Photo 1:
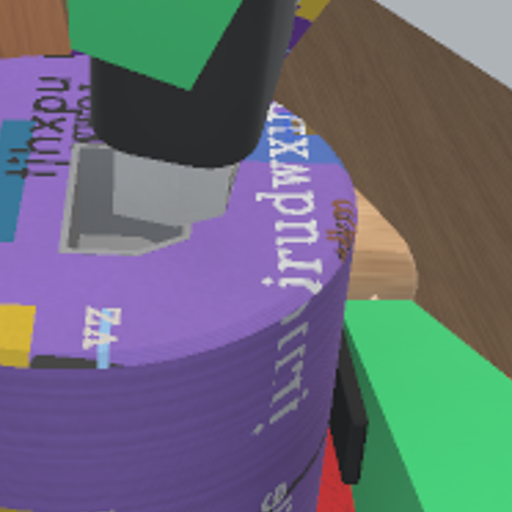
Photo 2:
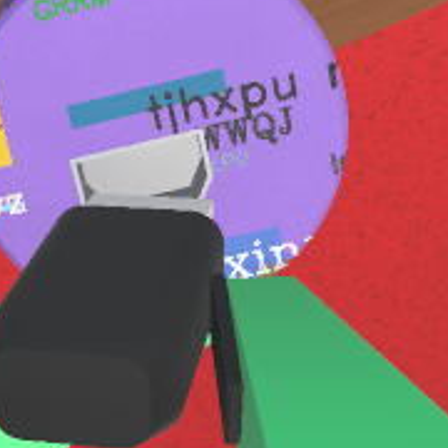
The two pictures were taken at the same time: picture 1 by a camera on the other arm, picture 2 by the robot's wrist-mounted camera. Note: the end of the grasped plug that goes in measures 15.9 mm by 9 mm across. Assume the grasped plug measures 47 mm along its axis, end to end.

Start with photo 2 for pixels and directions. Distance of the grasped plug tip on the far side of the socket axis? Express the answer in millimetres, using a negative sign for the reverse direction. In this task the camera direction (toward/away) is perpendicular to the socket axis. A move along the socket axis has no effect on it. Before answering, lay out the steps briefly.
Photo 2: tip at x=153, y=227, socket at x=144, y=183
Photo 1: tip at x=187, y=161, socket at x=128, y=197
Let g be the gap along the axis, d the offset away from photo 2's camera, and s the offset to the right in photo 2
s ≈ 0.3 mm
In photo 2 it looks 6.0 mm out along the axis: 0.29 g + 0.96 d = 6.0
In photo 1 it looks 3.2 mm out along the axis: 0.84 g - 0.06 d + 0.54 s = 3.2
Solving: g = 4.0 mm, d = 5.0 mm
=> 5.0

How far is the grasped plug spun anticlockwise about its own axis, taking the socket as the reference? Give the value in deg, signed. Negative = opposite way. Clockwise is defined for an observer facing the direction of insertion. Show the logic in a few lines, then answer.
Across its tip, its midline runs from x=94, y=224 to x=213, y=231
Matched to the socket, that would run from x=96, y=236 to x=211, y=218
So it's rolled about 12° clockwise
=> -12

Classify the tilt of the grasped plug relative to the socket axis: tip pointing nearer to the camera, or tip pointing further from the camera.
Nearer

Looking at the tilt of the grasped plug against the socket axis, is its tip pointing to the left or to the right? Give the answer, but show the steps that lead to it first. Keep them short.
Tip at x=153, y=227
30 mm back along its center line: x=104, y=327
If it were straight, that would be at x=165, y=313
The difference has a component of 62.8 px to the left
At about 9.01 px/mm, that's 62.8 / 9.01 = 7.0 mm
Its back end leans asin(7.0 / 30) = 13° that way, so its tip points to the right
=> Right
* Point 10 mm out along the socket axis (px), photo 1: x=130, y=97
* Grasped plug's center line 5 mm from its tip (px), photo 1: x=190, y=119
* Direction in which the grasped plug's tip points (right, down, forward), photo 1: [0.01, 0.62, 0.78]
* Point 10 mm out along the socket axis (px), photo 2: x=148, y=205
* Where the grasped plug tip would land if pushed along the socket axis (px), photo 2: x=152, y=218
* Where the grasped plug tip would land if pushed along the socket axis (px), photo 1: x=185, y=200
